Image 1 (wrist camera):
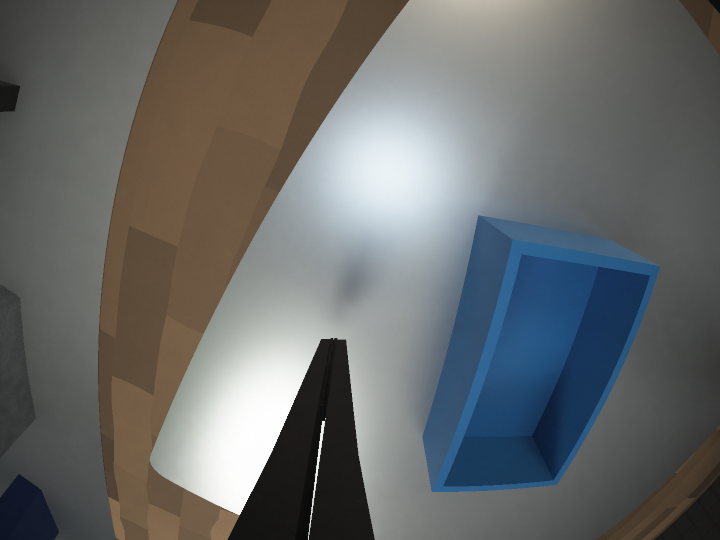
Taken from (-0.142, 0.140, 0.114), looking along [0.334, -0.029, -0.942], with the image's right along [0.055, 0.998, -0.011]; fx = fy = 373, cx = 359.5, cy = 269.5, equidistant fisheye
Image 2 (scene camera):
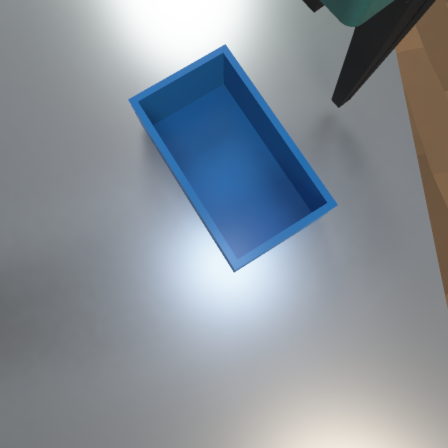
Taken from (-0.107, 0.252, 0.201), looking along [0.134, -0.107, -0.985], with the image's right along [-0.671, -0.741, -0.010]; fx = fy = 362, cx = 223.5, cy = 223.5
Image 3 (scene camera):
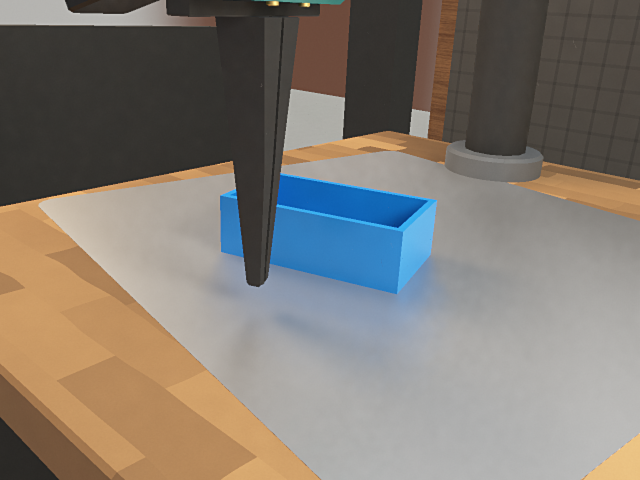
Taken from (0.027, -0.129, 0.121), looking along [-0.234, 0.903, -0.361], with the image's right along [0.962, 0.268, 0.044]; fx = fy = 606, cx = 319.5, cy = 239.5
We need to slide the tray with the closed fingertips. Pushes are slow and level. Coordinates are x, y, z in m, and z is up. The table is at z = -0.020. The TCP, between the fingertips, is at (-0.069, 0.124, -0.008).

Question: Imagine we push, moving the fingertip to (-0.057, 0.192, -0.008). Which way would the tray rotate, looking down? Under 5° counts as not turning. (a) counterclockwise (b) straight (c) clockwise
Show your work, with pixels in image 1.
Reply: The push goes from (334, 345) to (503, 358).
In image 1, it goes mostly right.
The center of mass is at (526, 364).
The push's line passes through the center of mass.
Pushing right, through the center of mass, slides it with almost no turn.
Answer: b
